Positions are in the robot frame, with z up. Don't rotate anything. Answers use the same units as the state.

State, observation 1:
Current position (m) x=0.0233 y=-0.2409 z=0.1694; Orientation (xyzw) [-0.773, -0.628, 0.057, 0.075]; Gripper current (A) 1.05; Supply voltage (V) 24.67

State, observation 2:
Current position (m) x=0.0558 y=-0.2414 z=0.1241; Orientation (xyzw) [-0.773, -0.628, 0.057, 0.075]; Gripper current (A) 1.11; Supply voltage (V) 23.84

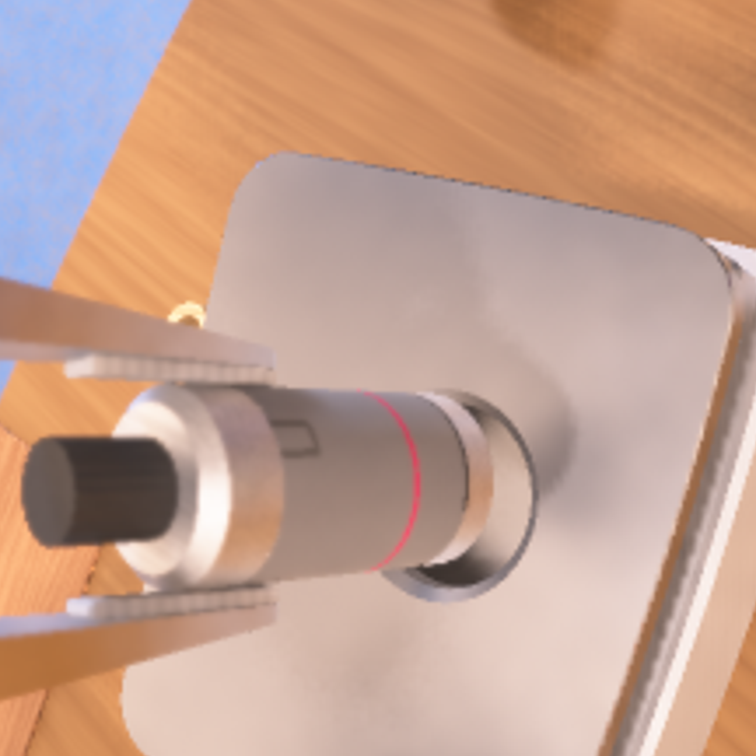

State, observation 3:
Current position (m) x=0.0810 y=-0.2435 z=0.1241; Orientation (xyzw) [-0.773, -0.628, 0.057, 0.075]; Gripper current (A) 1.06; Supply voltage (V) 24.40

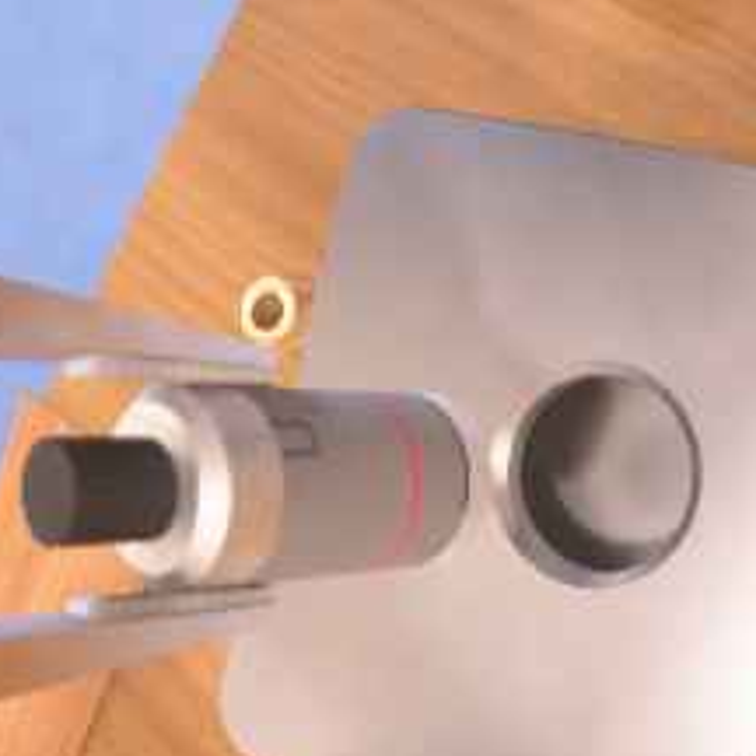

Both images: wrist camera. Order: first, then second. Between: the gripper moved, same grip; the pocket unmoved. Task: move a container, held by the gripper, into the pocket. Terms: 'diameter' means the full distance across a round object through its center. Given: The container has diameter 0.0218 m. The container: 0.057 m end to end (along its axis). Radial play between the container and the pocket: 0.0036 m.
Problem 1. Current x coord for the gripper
0.0810

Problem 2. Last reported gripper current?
1.06 A

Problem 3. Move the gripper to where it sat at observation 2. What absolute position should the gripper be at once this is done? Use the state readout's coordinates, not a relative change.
x=0.0558 y=-0.2414 z=0.1241
